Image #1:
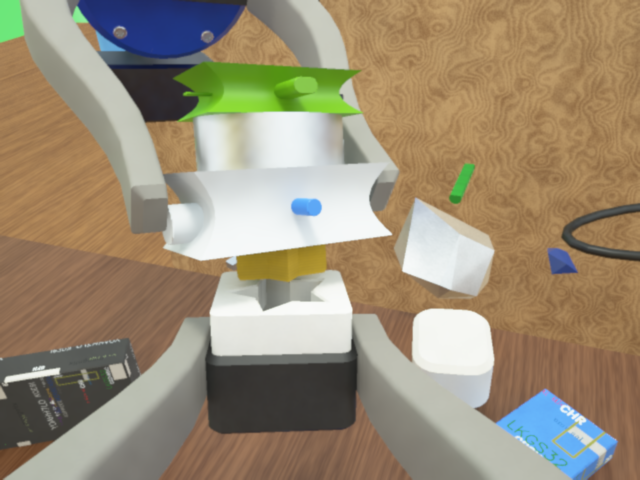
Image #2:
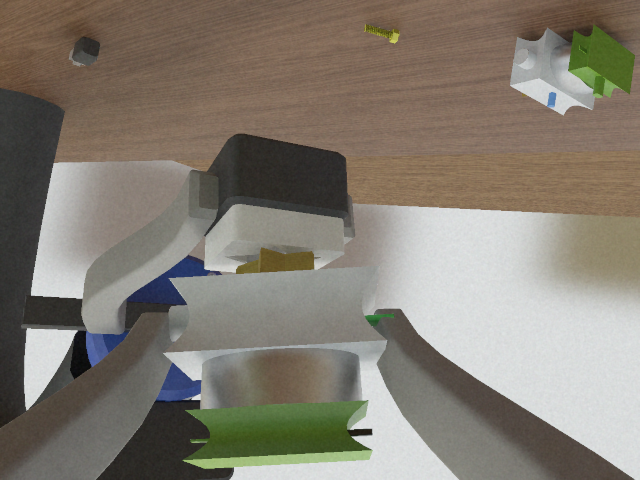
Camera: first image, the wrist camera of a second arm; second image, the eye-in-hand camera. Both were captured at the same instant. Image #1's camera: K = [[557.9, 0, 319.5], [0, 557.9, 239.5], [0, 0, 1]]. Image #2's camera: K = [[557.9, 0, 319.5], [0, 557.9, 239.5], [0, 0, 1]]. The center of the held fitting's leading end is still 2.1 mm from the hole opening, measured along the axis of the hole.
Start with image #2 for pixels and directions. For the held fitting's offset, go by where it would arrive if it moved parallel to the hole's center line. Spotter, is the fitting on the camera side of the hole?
Yes
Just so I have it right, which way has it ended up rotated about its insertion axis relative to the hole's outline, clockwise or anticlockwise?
Anticlockwise
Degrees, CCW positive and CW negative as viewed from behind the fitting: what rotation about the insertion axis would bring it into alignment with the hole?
-28°
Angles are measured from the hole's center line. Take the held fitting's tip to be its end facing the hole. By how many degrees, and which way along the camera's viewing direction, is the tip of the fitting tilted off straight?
9° away from the camera
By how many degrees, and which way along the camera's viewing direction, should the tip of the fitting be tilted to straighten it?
9° toward the camera
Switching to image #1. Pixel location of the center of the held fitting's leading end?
(280, 274)
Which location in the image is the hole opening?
(281, 290)
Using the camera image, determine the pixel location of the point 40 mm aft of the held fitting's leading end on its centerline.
(270, 103)
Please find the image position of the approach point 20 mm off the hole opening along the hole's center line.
(280, 205)
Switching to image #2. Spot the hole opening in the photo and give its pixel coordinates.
(272, 261)
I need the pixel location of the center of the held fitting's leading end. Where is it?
(279, 263)
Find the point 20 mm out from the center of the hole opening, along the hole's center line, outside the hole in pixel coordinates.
(272, 337)
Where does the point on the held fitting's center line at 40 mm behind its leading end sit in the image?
(281, 428)
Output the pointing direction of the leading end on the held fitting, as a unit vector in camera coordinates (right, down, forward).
[-0.05, -0.89, 0.45]
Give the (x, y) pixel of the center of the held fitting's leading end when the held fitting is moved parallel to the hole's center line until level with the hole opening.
(279, 255)
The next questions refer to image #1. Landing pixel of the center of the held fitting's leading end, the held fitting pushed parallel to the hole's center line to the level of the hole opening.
(280, 282)
